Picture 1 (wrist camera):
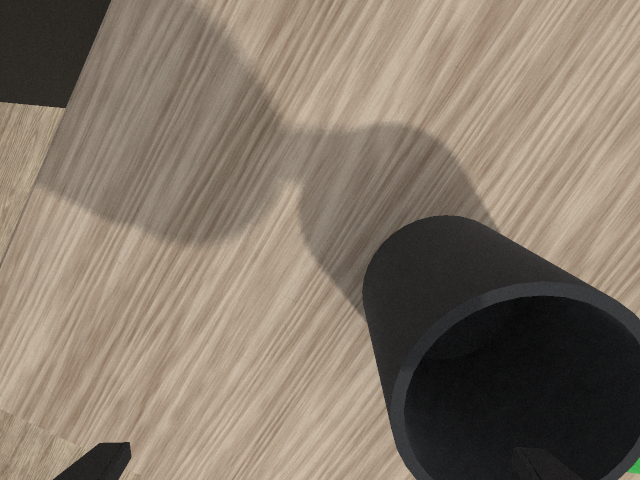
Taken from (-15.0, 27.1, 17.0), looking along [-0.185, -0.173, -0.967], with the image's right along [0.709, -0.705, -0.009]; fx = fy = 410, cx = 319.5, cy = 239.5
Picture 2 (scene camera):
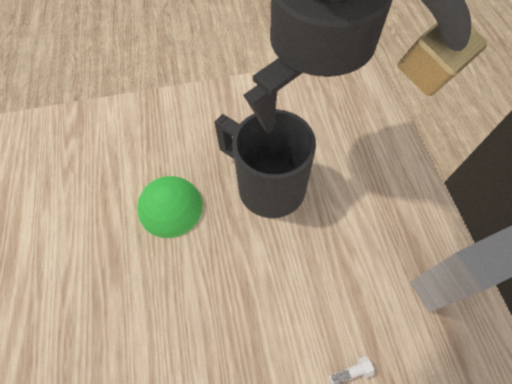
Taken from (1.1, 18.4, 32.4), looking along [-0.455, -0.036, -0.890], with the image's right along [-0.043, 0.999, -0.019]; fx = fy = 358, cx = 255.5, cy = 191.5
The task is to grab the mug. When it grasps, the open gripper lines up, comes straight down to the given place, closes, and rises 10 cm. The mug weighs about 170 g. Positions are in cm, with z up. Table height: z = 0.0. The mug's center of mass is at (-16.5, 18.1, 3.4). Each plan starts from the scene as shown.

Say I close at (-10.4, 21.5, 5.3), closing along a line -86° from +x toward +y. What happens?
The fingers miss it, and close on air.

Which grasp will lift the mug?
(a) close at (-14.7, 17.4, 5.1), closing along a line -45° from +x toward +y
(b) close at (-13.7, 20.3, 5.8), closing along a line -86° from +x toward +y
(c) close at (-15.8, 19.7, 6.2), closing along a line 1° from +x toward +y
(c)

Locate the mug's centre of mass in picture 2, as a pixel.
(267, 166)
